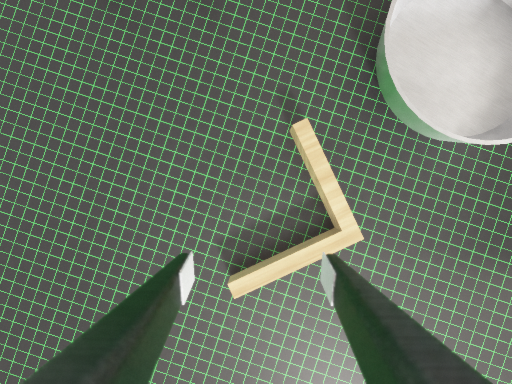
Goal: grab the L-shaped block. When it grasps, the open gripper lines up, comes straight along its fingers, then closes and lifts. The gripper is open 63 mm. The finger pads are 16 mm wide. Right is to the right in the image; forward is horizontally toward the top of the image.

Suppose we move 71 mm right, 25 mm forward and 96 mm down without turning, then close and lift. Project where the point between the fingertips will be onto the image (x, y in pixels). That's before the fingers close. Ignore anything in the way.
(337, 205)

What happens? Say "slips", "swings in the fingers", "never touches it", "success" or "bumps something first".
success
